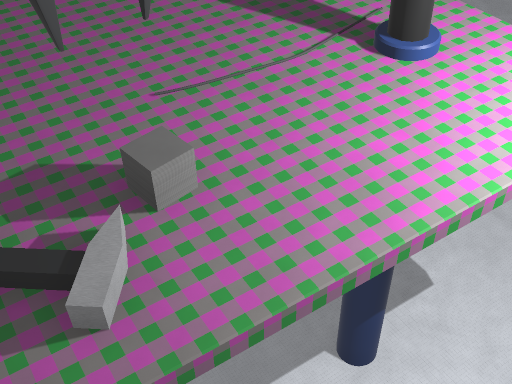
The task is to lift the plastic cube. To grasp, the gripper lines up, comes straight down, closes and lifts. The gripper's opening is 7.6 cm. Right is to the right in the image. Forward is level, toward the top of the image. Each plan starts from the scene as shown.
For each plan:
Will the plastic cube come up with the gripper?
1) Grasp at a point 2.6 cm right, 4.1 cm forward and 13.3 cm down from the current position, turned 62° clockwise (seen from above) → No
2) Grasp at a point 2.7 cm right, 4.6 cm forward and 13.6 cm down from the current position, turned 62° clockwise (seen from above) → No
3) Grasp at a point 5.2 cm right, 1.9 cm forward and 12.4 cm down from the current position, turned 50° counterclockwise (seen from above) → No
